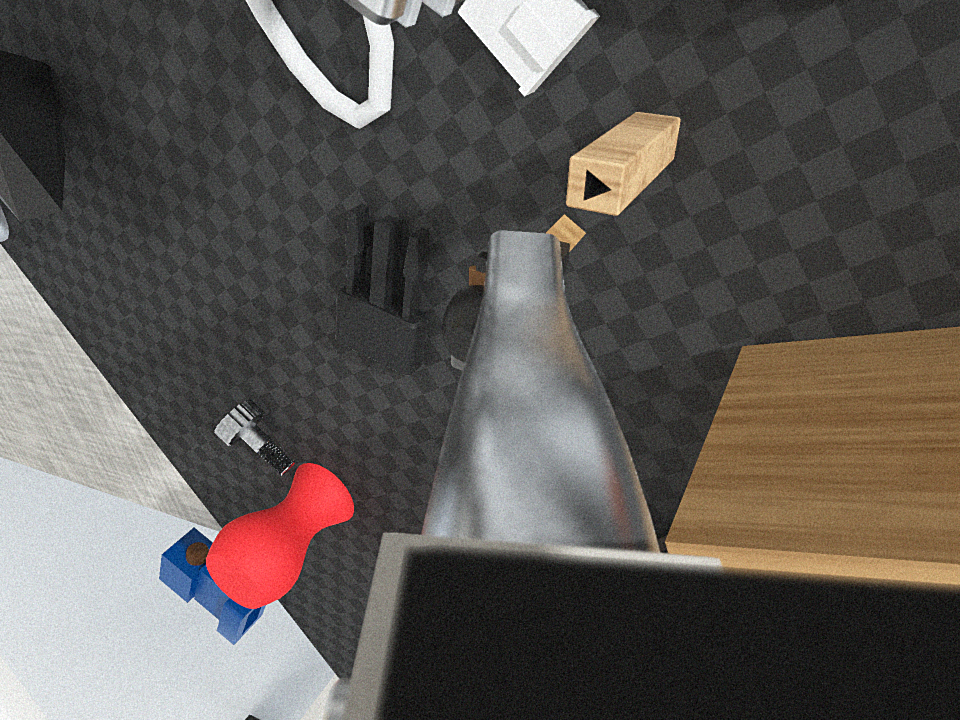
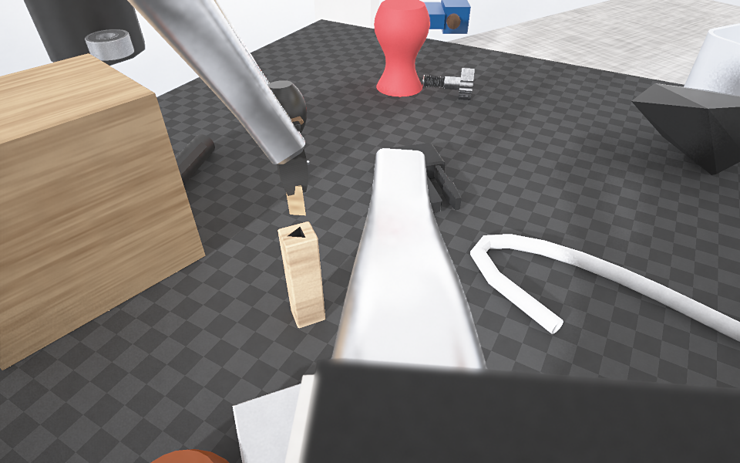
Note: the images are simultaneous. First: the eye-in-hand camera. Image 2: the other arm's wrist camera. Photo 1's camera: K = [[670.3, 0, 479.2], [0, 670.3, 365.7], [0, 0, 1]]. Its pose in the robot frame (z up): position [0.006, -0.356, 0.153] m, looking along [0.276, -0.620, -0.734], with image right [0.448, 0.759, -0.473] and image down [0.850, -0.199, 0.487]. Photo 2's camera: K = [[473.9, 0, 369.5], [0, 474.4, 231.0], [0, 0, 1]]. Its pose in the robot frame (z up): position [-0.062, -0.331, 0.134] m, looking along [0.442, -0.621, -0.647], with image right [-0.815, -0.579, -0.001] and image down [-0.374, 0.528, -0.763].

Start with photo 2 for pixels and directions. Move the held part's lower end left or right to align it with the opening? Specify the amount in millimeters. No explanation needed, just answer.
1.3 mm left

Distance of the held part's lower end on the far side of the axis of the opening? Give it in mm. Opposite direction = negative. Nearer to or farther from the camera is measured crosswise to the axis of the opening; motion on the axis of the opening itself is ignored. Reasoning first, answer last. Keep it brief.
Photo 2: tip at (299, 212), opening at (297, 233)
Photo 1: tip at (570, 228), opening at (593, 186)
Let g be the gap along the axis, d the offset away from photo 2's camera, and s the offset to the right in photo 2
s ≈ 1.3 mm
In photo 2 it looks 6.6 mm out along the axis: 0.77 g + 0.64 d = 6.6
In photo 1 it looks 3.3 mm across the axis (down is positive): 0.51 d - 0.86 s = 3.3
Solving: g = 1.4 mm, d = 8.7 mm
Answer: 8.7

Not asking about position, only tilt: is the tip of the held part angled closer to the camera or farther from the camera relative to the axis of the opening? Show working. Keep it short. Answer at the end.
If it were straight, the held part would be seen about 53° from end-on
It's seen about 57° from end-on
Its rear end leans 57 - 53 = 4° farther from the camera, so its tip points closer to the camera
Answer: closer

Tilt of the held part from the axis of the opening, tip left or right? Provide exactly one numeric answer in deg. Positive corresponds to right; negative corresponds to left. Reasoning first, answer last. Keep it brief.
Tip at (299, 212)
30 mm back along its center line: (286, 124)
If it were straight, that would be at (288, 127)
The difference has a component of 2.2 px left
At about 3.59 px/mm, that's 2.2 / 3.59 = 0.6 mm
Its rear end leans asin(0.6 / 30) = 1° that way, so its tip points right
Answer: 1

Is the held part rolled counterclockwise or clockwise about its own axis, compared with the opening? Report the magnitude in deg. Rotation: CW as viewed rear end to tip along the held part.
3° clockwise

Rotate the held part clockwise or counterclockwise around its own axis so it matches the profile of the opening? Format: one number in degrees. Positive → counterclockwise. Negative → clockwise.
3
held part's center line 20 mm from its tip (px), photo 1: (526, 277)
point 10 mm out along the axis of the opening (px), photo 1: (573, 203)
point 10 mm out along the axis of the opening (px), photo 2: (294, 207)
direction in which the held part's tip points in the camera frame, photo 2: [0.03, 0.80, 0.60]
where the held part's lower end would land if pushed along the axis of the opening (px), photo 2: (299, 215)
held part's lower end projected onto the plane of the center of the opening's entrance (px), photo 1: (573, 226)
